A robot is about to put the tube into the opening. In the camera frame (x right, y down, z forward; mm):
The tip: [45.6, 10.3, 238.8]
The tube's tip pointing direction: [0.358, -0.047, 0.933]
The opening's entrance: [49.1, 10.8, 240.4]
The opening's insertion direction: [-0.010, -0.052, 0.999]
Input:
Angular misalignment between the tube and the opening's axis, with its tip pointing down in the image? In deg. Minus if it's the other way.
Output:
0
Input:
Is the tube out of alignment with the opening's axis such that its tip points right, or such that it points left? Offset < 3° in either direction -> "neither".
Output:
Right
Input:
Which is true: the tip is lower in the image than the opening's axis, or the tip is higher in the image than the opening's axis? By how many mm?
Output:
1 mm higher
